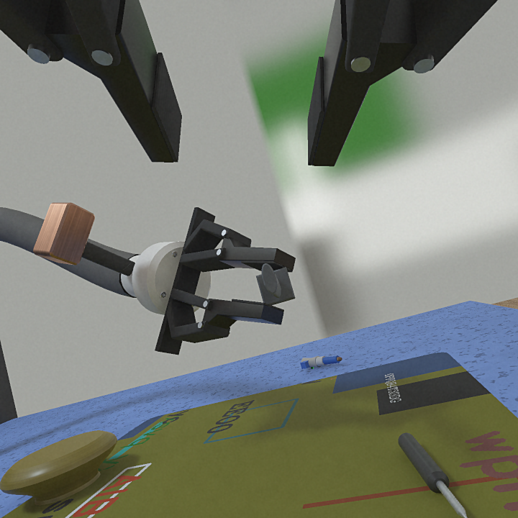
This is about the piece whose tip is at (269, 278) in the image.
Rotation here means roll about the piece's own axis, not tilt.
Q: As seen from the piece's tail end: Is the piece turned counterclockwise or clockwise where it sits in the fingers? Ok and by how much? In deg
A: clockwise, 28°
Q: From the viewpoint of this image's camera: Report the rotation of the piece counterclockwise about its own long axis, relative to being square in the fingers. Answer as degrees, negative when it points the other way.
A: 28
